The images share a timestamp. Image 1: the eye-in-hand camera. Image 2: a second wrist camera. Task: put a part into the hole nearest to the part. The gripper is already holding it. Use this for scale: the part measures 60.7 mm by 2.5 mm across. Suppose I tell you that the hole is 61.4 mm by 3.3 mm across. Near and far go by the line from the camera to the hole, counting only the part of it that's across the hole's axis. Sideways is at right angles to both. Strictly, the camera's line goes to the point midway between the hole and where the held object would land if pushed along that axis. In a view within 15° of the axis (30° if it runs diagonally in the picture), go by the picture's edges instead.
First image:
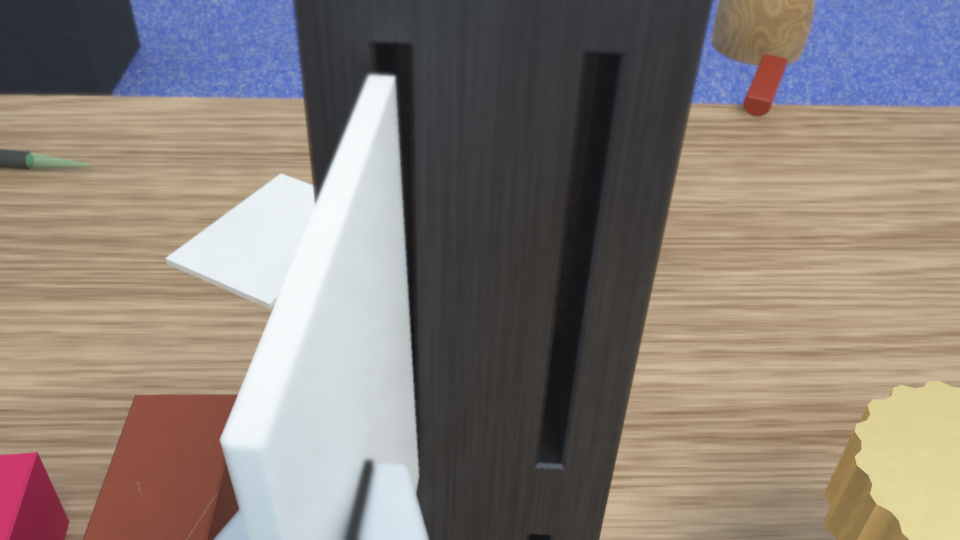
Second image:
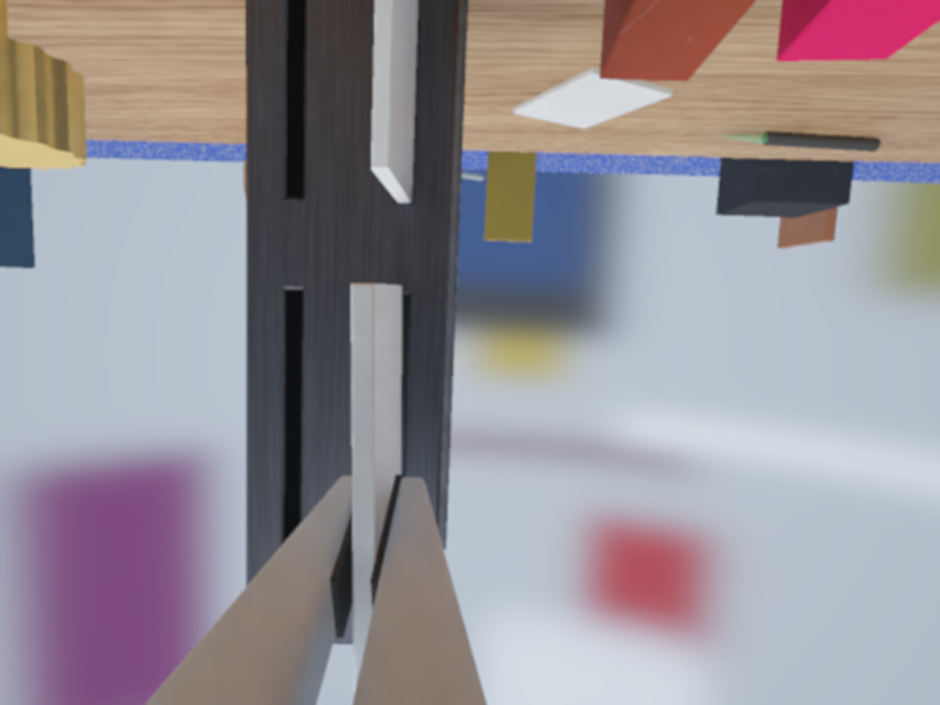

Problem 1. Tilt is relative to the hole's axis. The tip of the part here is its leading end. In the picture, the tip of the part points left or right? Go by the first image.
right
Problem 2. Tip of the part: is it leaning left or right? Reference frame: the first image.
Right.
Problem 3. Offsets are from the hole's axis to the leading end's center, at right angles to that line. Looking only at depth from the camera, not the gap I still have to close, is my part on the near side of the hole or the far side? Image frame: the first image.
It's on the far side.
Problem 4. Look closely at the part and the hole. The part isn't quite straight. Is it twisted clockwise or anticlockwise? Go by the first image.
anticlockwise
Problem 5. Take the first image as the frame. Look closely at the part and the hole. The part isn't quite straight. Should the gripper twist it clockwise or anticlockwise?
clockwise
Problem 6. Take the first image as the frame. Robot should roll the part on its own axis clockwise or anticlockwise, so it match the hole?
clockwise
